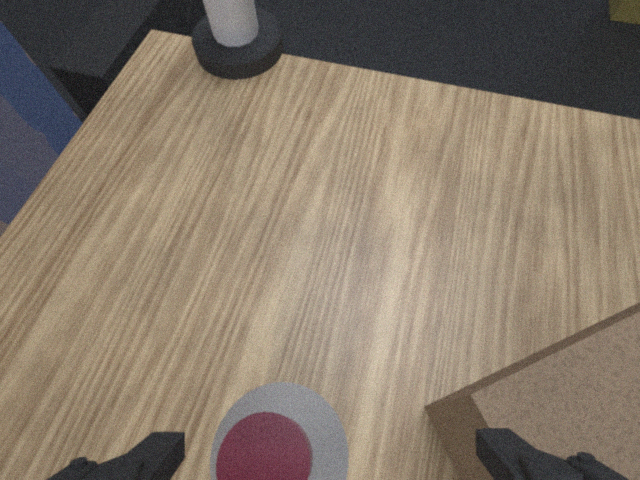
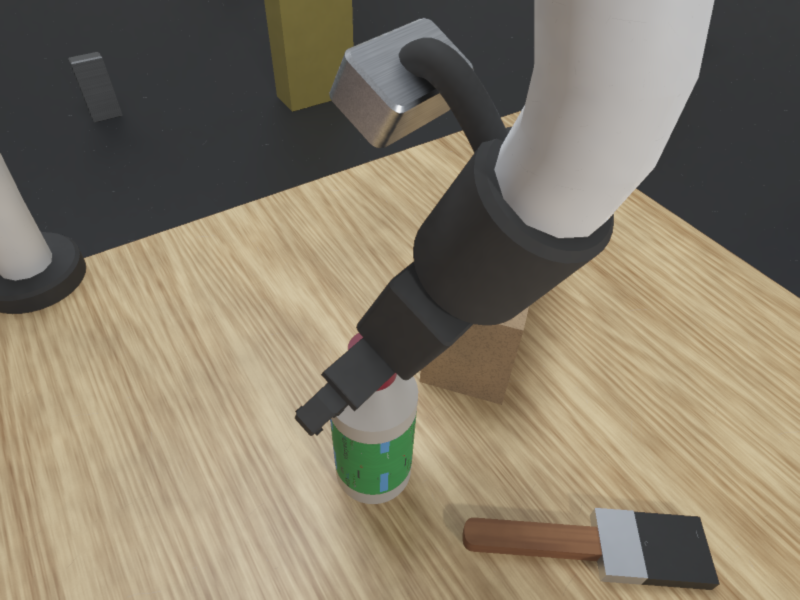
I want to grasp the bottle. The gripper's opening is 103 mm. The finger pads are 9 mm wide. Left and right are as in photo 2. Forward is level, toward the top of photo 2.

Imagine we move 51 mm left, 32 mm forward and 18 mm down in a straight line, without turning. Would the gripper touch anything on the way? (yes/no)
no
